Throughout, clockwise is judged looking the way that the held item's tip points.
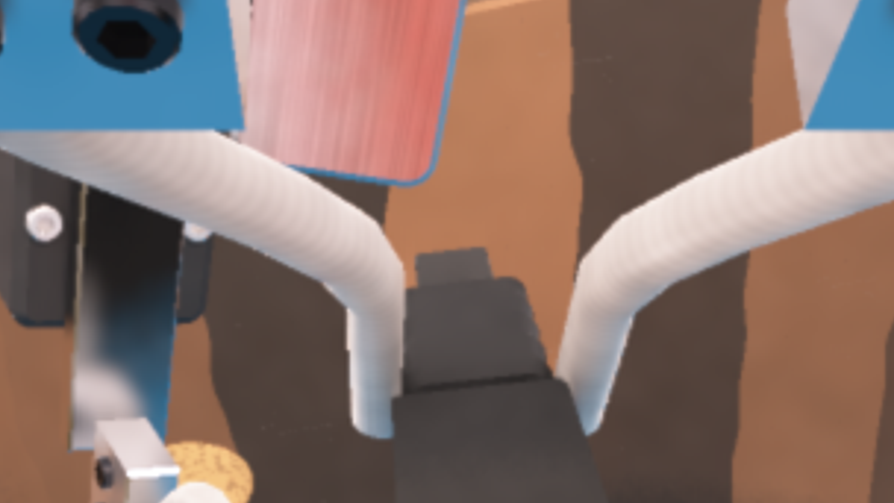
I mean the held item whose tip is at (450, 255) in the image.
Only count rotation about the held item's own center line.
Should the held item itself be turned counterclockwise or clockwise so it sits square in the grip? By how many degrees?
Clockwise, 6.4°
